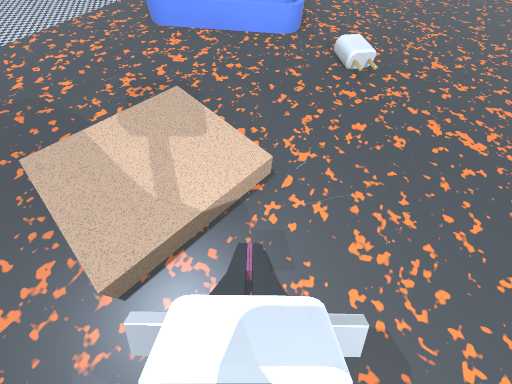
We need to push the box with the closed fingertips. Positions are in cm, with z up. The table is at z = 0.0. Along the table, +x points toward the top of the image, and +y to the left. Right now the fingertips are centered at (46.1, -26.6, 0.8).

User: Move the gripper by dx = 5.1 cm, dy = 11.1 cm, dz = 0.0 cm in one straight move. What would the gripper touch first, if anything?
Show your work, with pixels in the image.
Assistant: Path of the gripper's tip: (249, 247) to (107, 181)
Height above the table: 0.8 cm to 0.8 cm
After 3.1 cm, a finger hits the box at (197, 224).
Answer: The box

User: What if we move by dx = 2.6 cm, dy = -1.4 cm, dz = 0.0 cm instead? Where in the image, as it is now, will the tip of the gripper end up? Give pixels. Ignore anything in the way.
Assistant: (269, 212)

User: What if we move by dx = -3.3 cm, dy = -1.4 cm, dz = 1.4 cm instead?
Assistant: (275, 300)

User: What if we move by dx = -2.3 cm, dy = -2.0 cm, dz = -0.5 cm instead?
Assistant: (280, 285)
